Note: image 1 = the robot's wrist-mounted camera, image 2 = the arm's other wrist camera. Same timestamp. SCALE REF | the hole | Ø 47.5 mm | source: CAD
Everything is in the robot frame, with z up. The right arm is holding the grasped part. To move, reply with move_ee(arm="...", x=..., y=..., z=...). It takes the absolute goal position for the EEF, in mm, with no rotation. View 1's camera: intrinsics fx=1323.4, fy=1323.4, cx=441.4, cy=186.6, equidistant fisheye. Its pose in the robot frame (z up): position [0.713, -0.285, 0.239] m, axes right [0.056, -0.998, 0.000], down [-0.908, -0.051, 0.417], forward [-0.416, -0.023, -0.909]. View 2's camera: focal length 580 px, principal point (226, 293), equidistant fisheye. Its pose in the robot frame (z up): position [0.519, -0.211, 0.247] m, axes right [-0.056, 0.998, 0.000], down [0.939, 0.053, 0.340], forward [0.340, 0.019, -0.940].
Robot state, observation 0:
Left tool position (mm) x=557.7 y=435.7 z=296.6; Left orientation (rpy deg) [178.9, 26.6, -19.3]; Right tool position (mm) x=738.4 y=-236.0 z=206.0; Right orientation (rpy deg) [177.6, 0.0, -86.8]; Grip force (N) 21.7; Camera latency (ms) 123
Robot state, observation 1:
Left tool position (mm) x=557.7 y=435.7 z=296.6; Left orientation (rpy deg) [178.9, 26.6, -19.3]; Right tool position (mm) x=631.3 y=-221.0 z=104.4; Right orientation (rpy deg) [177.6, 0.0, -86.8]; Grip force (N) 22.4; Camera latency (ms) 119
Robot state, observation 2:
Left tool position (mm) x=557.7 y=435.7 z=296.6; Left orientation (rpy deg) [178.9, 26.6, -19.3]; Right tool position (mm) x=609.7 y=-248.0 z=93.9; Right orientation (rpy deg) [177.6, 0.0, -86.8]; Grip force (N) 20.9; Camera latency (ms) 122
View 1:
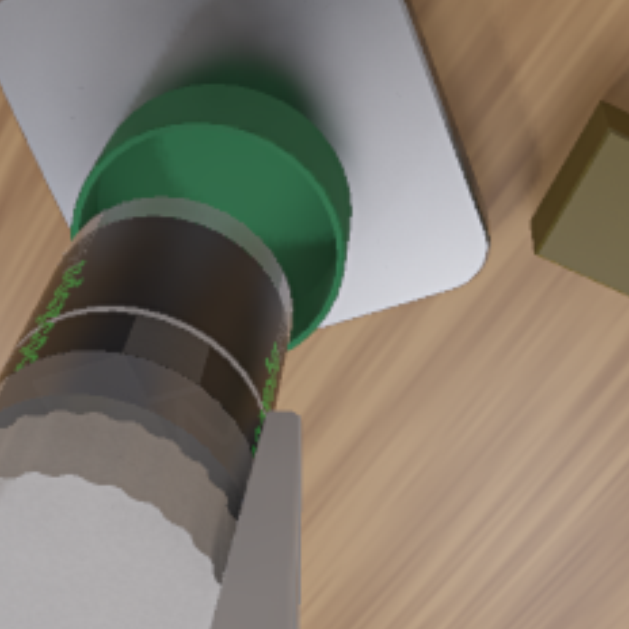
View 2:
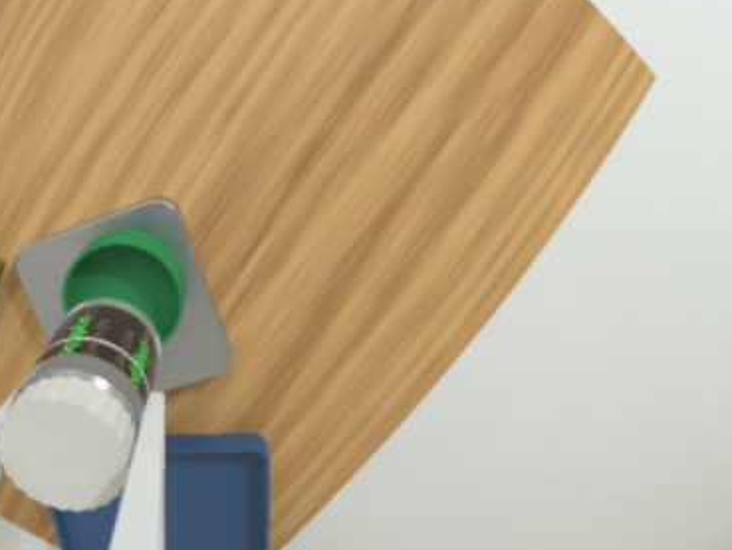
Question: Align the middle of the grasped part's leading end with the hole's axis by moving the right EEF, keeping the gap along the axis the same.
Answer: move_ee(arm="right", x=603.4, y=-248.2, z=93.9)
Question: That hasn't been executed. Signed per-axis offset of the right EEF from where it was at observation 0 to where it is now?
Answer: x=-128.7 y=-12.0 z=-112.1
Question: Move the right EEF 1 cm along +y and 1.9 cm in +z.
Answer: move_ee(arm="right", x=609.7, y=-238.0, z=112.9)
